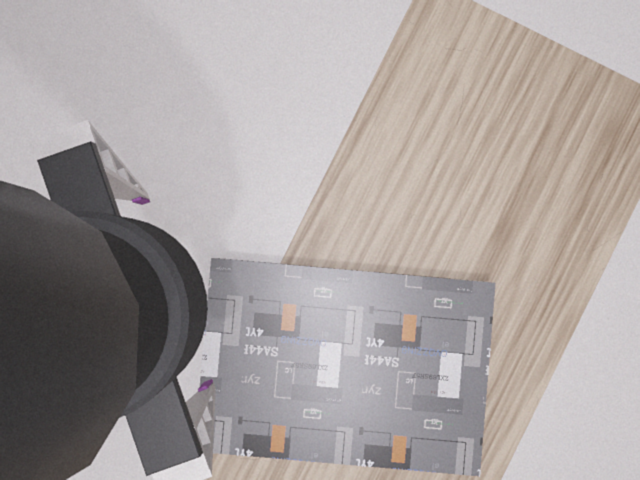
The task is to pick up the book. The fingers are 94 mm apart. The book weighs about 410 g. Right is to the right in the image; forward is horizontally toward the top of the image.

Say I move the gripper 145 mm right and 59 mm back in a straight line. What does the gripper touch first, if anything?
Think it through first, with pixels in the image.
Path of the gripper's tip: (177, 291) to (466, 409)
Height above the table: 126 mm to 126 mm
Nothing is in the way.
Answer: Nothing
